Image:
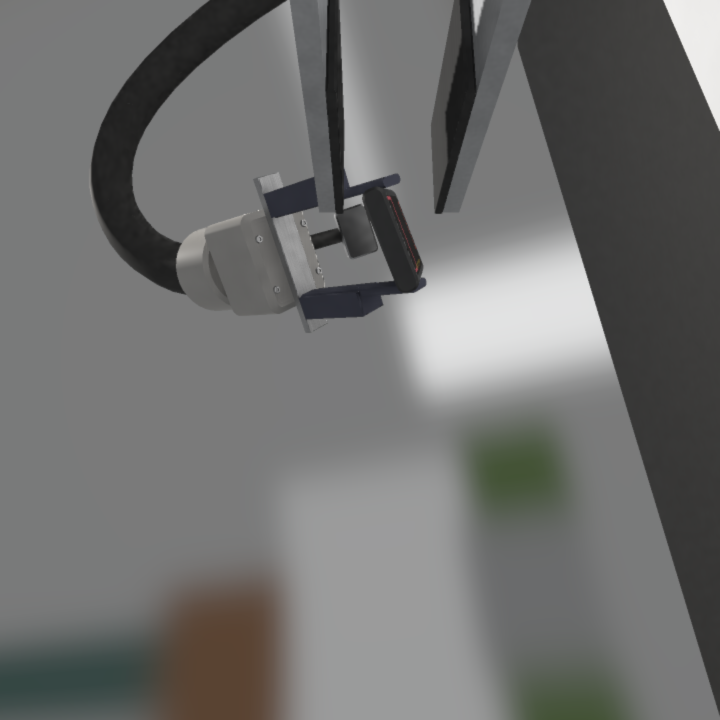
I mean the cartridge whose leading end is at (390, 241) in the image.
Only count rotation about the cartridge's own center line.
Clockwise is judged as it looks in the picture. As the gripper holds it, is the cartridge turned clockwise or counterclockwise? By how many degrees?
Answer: 7 degrees counterclockwise
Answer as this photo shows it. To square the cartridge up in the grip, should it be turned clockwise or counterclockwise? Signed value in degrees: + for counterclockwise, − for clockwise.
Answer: -7
